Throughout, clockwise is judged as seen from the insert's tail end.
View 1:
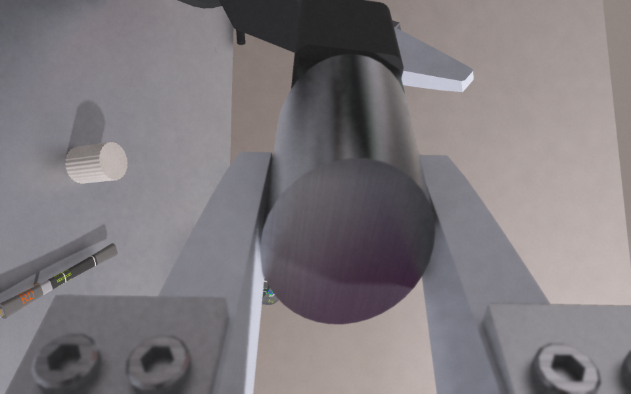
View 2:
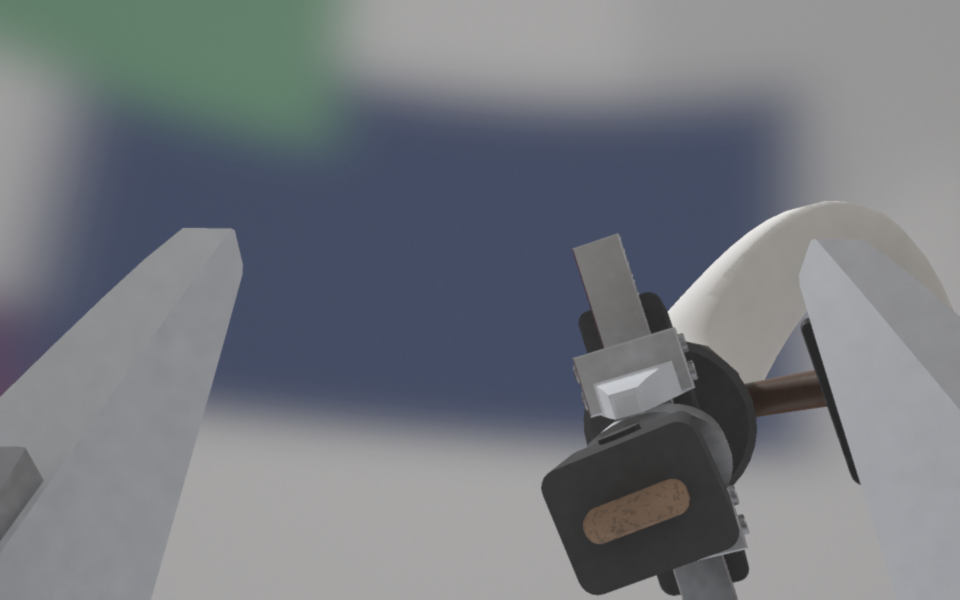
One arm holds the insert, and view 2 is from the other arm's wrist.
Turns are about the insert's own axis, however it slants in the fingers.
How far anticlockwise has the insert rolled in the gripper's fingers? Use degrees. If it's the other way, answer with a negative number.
-6
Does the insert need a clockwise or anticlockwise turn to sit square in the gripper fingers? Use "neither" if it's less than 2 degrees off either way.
Anticlockwise
